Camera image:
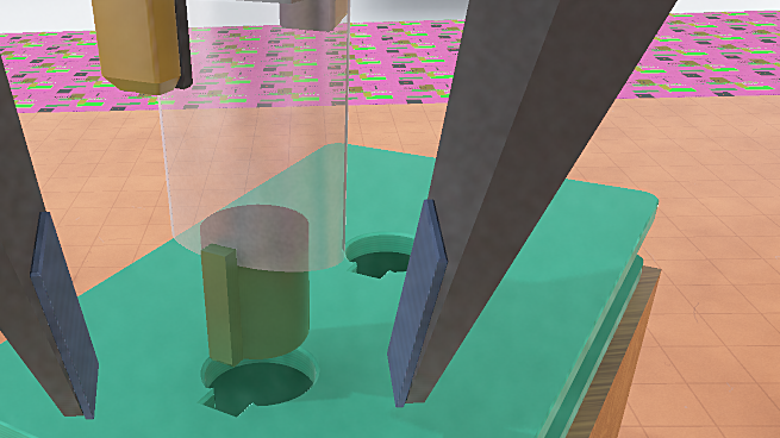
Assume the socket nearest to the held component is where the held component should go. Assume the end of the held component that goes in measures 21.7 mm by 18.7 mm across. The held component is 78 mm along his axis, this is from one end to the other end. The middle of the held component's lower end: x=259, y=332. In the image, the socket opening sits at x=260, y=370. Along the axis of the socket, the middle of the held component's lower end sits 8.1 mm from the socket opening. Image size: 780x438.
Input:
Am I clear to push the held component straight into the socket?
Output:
Yes. It's lined up and straight, so guide it straight in.
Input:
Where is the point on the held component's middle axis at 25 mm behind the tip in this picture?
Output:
x=253, y=207
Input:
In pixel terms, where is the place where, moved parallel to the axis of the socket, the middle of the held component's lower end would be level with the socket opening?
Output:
x=260, y=368
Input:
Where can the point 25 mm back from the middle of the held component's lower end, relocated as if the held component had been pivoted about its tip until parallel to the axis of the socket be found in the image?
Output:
x=253, y=207
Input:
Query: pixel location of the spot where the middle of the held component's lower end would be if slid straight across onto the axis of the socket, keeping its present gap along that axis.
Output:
x=258, y=334
